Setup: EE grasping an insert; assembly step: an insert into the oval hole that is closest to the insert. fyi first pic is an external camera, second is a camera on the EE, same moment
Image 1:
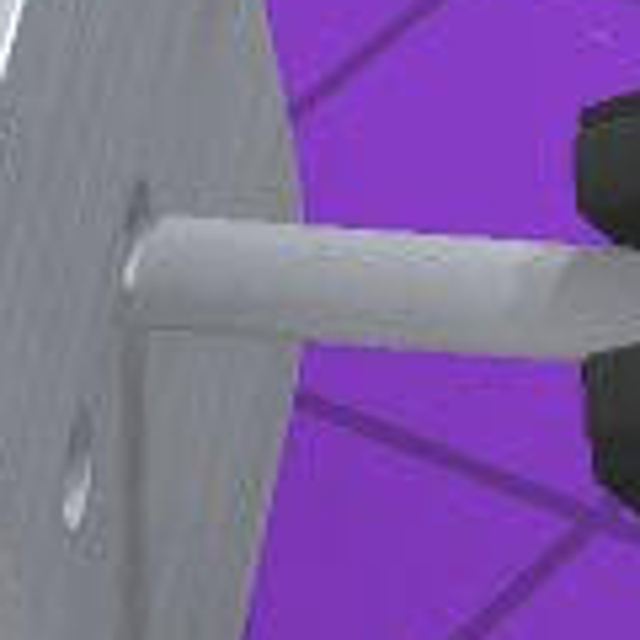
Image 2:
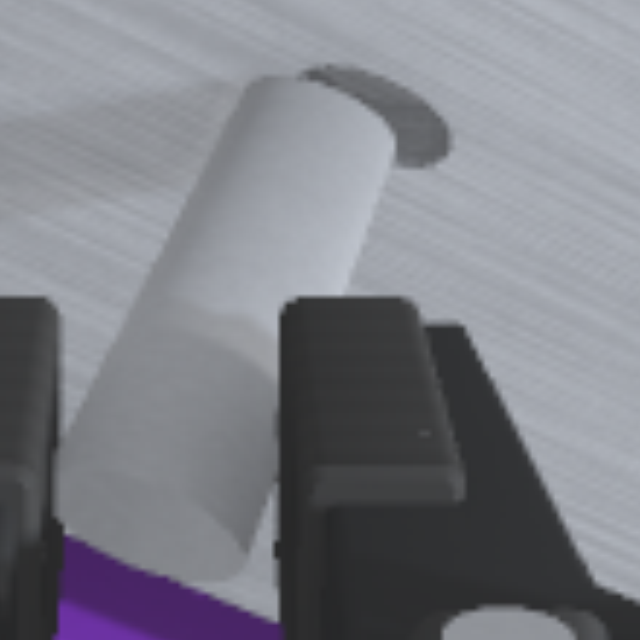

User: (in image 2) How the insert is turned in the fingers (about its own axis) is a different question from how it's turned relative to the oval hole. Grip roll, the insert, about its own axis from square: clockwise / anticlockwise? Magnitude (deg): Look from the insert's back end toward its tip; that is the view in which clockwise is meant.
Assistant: Clockwise, 19°
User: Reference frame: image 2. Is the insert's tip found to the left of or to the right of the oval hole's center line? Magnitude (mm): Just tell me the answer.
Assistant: Left, 3.3 mm
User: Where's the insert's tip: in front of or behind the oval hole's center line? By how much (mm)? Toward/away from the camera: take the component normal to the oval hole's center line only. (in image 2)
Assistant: In front, 0.6 mm
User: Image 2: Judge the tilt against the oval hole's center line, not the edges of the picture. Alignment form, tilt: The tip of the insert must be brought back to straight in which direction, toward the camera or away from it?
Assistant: The tip must be brought back 6° toward the camera.
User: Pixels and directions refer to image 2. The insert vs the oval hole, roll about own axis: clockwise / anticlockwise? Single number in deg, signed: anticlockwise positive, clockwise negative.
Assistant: +9
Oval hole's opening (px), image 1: (136, 234)
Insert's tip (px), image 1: (152, 271)
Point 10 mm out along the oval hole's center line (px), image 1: (272, 227)
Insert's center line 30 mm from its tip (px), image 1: (544, 301)
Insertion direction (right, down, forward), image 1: [-0.99, 0.05, 0.12]
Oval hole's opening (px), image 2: (372, 117)
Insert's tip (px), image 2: (319, 121)
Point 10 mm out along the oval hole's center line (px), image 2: (373, 205)
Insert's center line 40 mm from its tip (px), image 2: (164, 473)
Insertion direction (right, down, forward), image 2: [0.06, -0.58, 0.81]
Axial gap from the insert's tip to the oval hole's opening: 1.4 mm
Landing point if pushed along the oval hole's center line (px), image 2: (320, 109)
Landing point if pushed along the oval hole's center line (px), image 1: (133, 272)
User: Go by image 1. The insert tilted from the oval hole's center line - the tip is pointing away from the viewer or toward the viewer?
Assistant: Away
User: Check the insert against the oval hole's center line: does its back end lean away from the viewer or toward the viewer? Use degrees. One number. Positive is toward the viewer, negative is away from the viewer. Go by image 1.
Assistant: +10
